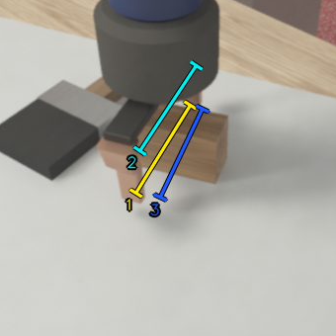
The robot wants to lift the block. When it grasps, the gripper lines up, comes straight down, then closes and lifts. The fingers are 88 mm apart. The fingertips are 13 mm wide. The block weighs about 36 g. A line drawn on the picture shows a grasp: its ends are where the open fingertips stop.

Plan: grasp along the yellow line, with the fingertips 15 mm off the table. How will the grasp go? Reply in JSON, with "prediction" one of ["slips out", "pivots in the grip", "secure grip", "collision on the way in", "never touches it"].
{"prediction": "secure grip"}
